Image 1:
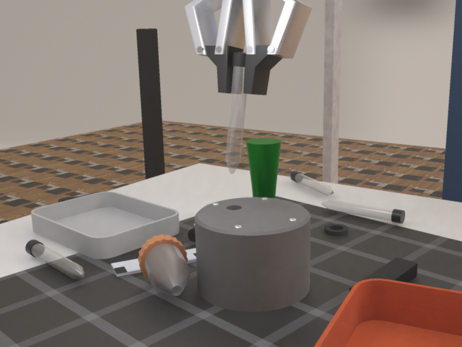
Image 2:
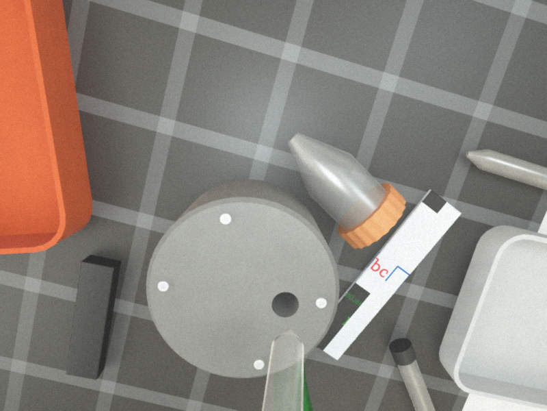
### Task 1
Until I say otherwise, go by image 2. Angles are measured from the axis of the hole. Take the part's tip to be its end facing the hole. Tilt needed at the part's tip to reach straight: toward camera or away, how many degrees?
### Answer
Away, 2°
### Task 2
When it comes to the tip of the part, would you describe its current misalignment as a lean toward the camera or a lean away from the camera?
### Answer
Toward
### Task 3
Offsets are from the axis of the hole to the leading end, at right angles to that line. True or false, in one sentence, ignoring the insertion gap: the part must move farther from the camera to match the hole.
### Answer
True, it must move farther from the camera.
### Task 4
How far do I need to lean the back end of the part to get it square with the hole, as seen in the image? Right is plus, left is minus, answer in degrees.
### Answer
6°
